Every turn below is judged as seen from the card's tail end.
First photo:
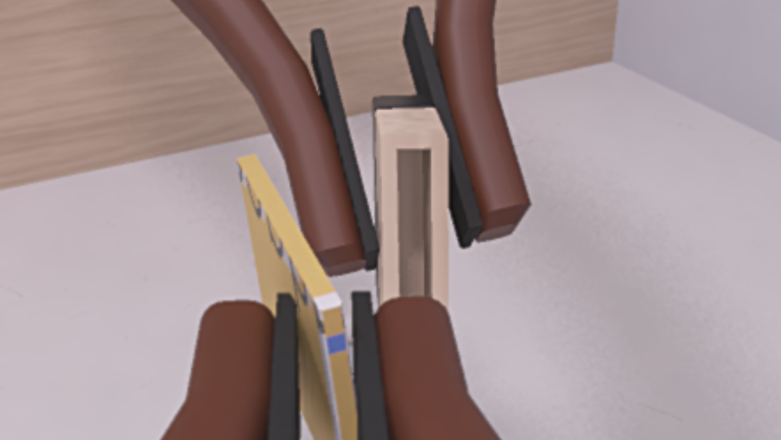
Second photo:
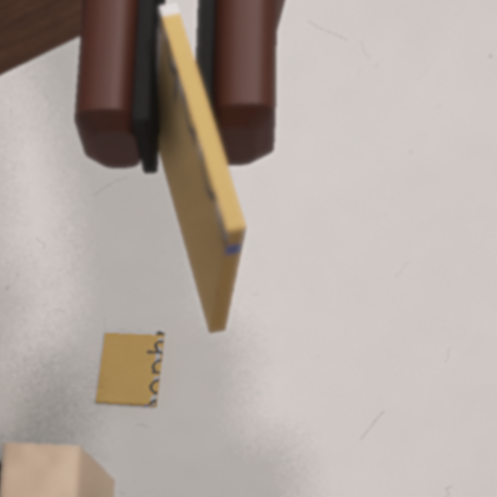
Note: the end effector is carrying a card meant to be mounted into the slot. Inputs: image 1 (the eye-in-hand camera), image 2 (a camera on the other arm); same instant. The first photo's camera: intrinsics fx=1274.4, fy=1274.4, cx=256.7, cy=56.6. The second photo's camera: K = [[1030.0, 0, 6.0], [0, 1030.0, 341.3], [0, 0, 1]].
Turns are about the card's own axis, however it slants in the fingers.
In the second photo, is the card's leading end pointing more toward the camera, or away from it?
Toward

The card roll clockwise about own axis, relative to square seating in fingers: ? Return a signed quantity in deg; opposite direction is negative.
-6.3
